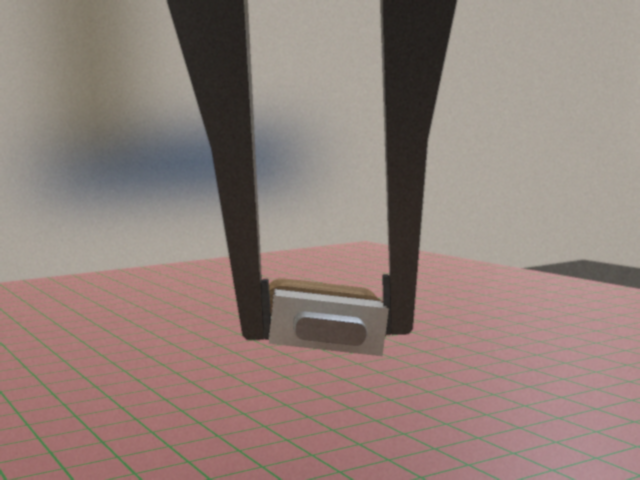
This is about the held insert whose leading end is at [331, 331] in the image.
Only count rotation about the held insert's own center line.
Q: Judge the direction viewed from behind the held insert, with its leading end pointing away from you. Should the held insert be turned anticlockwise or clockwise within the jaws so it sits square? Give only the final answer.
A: clockwise
